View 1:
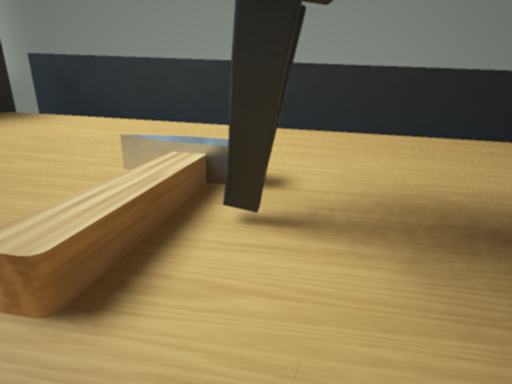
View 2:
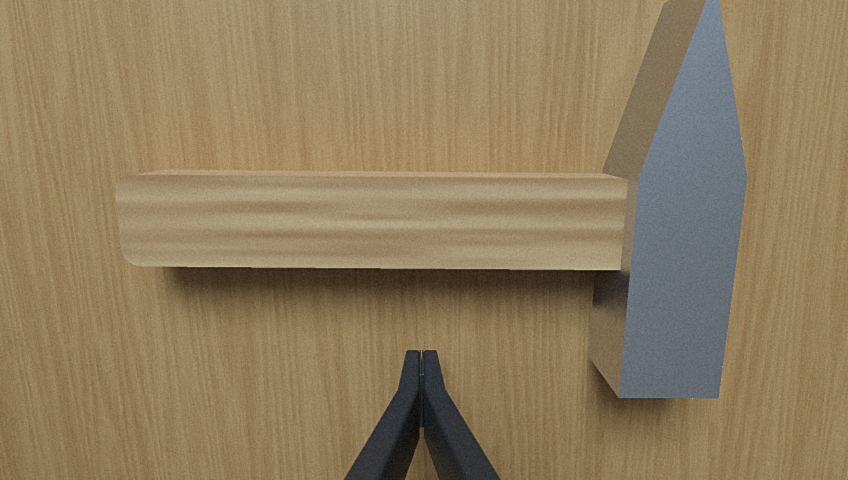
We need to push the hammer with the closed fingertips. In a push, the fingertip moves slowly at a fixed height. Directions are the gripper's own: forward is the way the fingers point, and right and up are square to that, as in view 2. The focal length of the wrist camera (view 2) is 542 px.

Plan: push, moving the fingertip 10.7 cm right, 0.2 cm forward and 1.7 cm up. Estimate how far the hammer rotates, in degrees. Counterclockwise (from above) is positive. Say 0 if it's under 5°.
49

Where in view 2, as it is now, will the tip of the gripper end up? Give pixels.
[748, 326]

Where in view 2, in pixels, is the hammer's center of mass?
[640, 233]

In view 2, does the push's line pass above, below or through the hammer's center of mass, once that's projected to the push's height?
Below it
